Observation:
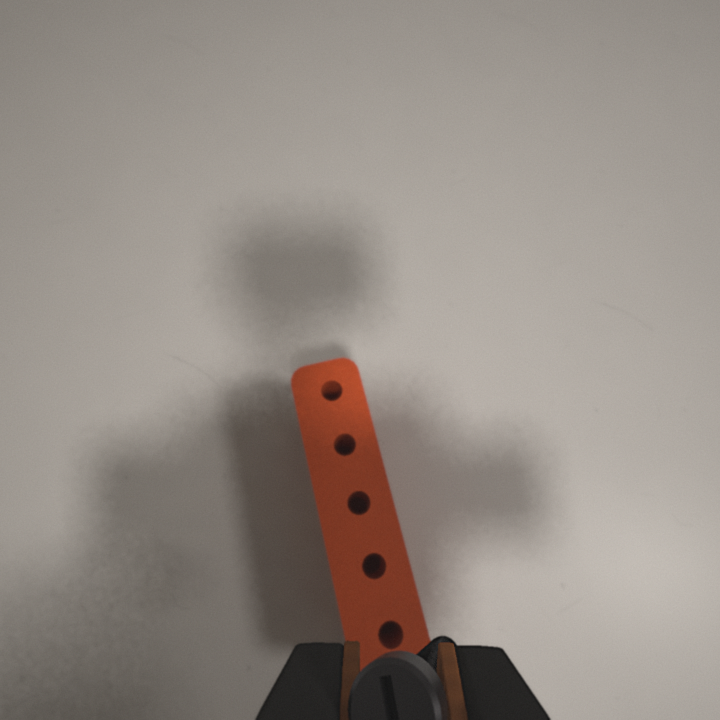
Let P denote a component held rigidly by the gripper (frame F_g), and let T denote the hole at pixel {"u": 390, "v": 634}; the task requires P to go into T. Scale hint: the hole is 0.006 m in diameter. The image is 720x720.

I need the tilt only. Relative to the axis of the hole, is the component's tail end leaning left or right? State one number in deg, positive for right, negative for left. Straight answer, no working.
-20.0
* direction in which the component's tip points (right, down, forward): [0.31, 0.35, 0.88]
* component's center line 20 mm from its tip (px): (418, 683)
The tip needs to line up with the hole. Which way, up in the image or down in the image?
down
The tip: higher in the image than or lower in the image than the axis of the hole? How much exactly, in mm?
5 mm higher
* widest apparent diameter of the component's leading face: 36 px
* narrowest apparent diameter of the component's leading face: 30 px
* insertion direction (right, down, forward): [-0.03, 0.34, 0.94]
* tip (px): (444, 652)
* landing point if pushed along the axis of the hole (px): (409, 612)
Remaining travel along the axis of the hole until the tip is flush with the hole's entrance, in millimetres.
Hard to tell from nearly end-on: roughly 35 to 49 mm. A side view would help.
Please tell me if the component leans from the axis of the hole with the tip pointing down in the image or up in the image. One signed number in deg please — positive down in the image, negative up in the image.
1.4
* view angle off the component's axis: 13.4°
